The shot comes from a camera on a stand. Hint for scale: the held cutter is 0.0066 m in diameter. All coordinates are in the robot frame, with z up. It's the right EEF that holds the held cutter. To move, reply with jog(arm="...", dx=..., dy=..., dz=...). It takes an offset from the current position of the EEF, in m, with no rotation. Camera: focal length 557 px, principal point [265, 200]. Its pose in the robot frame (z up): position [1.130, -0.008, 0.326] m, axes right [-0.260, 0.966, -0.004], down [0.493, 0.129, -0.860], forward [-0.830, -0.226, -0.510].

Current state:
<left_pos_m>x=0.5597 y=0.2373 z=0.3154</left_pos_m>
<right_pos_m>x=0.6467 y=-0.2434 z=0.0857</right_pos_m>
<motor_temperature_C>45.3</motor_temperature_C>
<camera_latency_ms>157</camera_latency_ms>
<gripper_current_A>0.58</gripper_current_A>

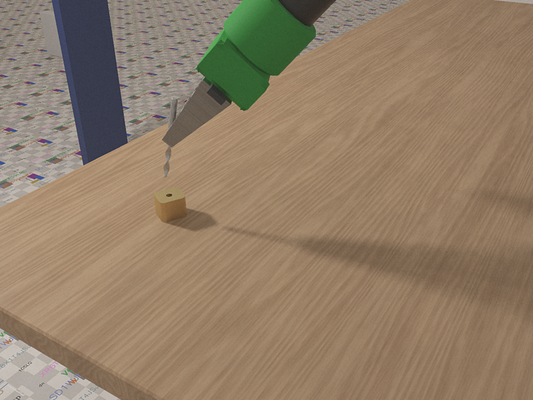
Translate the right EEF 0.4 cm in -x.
jog(arm="right", dx=-0.0040, dy=0.0000, dz=0.0000)
